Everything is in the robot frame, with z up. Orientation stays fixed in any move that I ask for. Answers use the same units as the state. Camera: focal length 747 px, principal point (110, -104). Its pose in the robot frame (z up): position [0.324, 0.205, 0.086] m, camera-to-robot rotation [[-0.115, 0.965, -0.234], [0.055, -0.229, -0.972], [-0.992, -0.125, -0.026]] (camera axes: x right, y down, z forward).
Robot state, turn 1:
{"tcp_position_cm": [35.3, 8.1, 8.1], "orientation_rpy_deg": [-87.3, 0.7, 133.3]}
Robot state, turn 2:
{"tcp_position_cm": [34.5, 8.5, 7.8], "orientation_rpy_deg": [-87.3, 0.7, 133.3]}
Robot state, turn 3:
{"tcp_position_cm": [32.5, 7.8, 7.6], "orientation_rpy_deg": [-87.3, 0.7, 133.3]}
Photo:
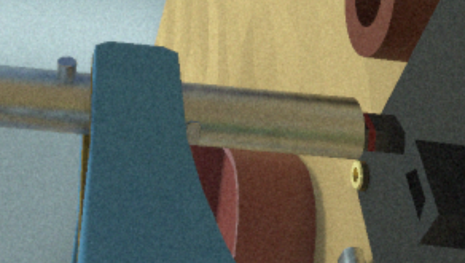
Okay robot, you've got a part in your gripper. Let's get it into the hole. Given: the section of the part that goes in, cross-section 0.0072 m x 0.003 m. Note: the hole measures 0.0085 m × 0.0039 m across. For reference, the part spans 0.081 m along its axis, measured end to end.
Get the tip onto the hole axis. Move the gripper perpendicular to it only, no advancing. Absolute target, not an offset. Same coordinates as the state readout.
[33.4, 7.7, 7.6]
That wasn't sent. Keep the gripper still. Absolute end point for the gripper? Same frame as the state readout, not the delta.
[32.5, 7.8, 7.6]
